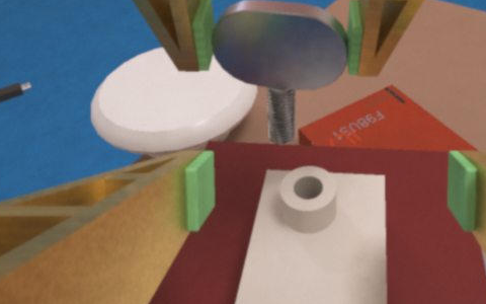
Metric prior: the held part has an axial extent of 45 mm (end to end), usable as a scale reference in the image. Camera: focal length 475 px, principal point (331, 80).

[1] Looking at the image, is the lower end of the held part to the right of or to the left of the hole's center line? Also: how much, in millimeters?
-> left, 6.7 mm
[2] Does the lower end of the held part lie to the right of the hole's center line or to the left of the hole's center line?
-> left
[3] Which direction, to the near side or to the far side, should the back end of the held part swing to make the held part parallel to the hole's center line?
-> far side
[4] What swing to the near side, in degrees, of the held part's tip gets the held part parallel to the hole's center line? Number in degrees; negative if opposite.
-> +4
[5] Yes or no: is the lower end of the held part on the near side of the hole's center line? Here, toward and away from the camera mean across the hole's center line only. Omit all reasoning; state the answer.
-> no
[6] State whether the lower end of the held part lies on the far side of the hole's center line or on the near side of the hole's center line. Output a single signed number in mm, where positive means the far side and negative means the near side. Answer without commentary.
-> +7.9
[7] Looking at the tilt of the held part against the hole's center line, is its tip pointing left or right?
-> left
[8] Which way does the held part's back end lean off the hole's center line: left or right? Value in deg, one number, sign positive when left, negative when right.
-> -4
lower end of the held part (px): (281, 135)
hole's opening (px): (308, 187)
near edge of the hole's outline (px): (309, 199)
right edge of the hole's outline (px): (323, 185)
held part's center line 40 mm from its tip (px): (280, 25)
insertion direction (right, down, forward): [0.01, 0.79, 0.61]
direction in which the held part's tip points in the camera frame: [-0.06, 0.75, 0.66]
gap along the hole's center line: 15.4 mm
